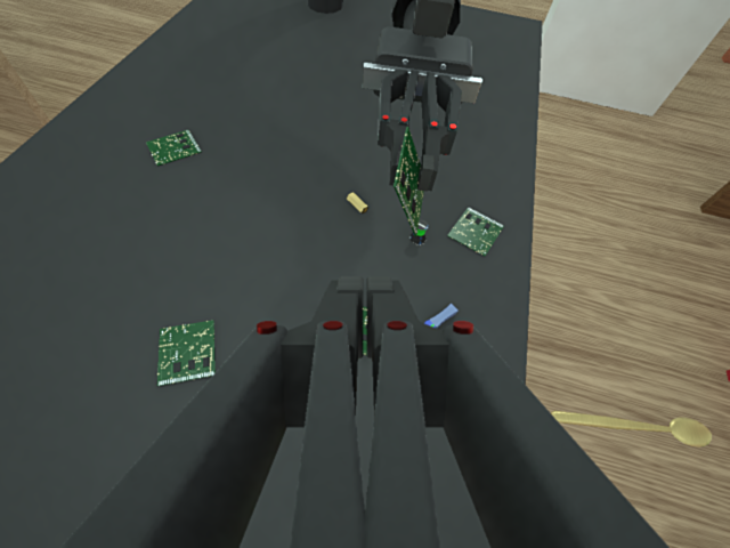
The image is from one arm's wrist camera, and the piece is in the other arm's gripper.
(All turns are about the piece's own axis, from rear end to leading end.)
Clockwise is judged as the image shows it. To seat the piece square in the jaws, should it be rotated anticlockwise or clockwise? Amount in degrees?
clockwise, 25 degrees
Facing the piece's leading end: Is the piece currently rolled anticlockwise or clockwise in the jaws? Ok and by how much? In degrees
anticlockwise, 25 degrees
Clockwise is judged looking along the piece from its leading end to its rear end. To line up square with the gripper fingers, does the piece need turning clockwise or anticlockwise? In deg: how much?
clockwise, 25 degrees
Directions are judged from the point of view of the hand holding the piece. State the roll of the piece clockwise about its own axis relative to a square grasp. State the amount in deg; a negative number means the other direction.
25
